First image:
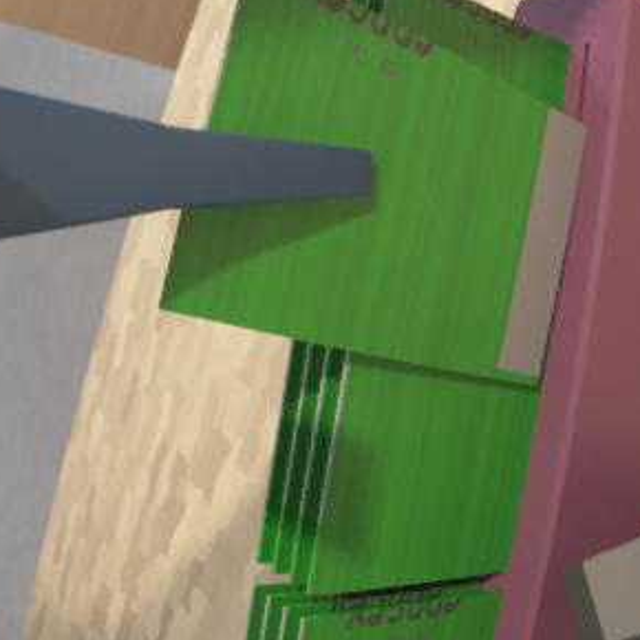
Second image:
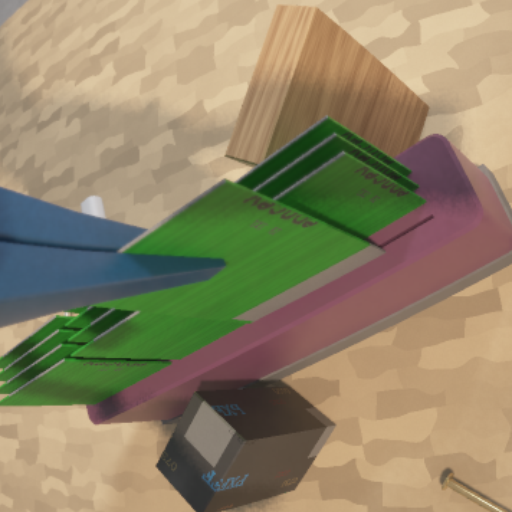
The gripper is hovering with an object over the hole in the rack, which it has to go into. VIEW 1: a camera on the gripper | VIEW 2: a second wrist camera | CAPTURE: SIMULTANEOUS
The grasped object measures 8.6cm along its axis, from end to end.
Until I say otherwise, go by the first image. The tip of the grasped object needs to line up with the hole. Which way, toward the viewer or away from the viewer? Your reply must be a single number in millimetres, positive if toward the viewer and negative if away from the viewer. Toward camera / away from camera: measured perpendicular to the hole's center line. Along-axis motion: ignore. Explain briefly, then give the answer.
The first image: tip at [562, 254], hole at [572, 167]
The second image: tip at [314, 289], hole at [361, 257]
Let g be the gap along the axis, d the offset away from the first image's camera, and s the offset downward in the first image
s ≈ 17.7 mm
In the first image it looks -3.8 mm out along the axis: 0.64 g + 0.77 d - 0.06 s = -3.8
In the second image it looks 14.2 mm across the axis (down is positive): -0.84 d + 0.54 s = 14.2
Solving: g = 2.4 mm, d = -5.5 mm
=> -5.5

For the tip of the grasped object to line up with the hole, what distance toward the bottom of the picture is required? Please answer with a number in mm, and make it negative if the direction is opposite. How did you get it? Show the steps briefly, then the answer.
Tip at [562, 254], hole at [572, 167]
Gap along the axis ≈ 2.3 mm
Pushed straight in, it lands at [569, 256]
Its miss has a component of 86.0 px toward the bottom of the picture
Scale that way ≈ 4.85 px/mm
Offset = 86.0 / 4.85 = 17.7 mm
=> -17.7

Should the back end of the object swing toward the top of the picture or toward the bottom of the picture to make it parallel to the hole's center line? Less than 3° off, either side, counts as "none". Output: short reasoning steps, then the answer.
Tip at [562, 254]
50 mm back along its center line: [386, 189]
If it were straight, that would be at [376, 213]
The difference has a component of 25.2 px toward the top of the picture
At about 6.06 px/mm, that's 25.2 / 6.06 = 4.2 mm
Its back end leans asin(4.2 / 50) = 5° that way, so its tip points toward the bottom of the picture
=> Down

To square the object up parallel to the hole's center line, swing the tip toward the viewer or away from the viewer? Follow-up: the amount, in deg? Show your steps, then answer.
If it were straight, the object would be seen about 39° from end-on
It's seen about 38° from end-on
Its back end leans 39 - 38 = 1° toward the viewer, so its tip points away from the viewer
=> Toward, 1°
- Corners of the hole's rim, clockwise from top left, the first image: [585, 48], [589, 48], [557, 292], [552, 291]
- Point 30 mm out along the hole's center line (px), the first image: [474, 135]
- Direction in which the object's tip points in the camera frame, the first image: [0.74, 0.27, 0.62]
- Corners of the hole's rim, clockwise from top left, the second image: [297, 291], [429, 215], [431, 219], [298, 295]
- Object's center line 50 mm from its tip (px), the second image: [225, 268]
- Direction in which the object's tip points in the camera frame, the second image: [0.60, 0.14, 0.79]
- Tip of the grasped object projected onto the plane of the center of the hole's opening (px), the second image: [318, 289]

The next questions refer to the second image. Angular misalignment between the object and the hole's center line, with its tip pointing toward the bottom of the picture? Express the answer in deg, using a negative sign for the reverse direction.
1

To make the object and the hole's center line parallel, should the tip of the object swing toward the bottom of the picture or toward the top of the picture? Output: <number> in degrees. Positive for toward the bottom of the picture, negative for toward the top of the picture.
-1
